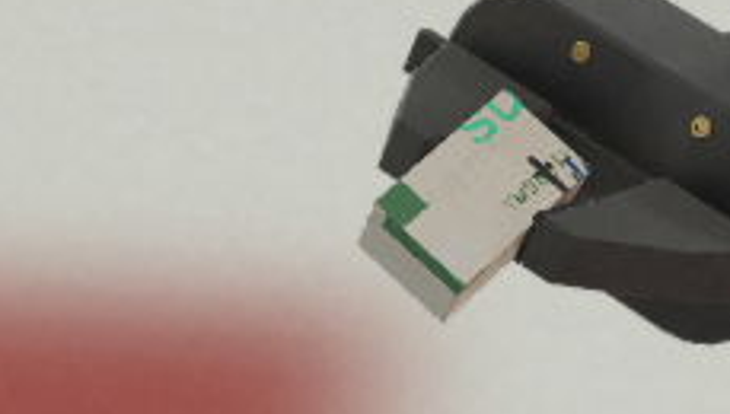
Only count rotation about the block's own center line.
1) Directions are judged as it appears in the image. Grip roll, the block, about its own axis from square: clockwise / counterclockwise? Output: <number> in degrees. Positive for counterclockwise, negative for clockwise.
-15
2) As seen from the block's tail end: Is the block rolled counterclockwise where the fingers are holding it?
Yes
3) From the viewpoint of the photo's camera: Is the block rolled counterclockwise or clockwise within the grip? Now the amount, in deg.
Clockwise, 15 degrees
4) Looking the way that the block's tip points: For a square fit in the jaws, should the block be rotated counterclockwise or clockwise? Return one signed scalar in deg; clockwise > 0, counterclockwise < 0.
15
